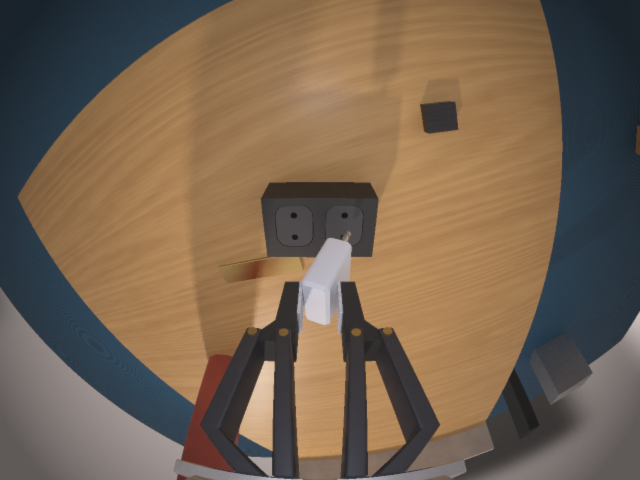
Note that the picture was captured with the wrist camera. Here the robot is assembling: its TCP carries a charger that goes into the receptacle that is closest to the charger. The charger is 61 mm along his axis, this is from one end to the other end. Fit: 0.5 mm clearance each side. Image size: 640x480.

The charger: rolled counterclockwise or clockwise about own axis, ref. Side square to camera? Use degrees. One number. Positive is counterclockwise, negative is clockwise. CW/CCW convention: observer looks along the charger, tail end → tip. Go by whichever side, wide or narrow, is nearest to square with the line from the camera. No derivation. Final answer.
17.8

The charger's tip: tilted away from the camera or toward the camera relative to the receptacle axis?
toward

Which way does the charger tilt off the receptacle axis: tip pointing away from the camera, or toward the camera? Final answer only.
toward

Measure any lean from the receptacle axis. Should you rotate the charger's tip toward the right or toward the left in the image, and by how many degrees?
Toward the left, 24.0°

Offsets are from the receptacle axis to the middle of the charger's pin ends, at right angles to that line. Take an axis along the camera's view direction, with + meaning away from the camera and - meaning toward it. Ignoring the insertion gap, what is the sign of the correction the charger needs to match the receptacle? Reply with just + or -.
-

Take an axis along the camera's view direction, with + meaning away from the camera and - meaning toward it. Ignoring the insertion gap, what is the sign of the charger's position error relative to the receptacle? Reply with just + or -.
+
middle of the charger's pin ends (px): (347, 242)
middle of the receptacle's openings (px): (344, 226)
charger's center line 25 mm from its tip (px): (336, 265)
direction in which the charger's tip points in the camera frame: [0.38, -0.61, 0.69]
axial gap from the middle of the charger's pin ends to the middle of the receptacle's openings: 13.7 mm
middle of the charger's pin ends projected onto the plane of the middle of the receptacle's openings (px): (346, 233)
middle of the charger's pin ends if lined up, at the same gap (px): (345, 235)
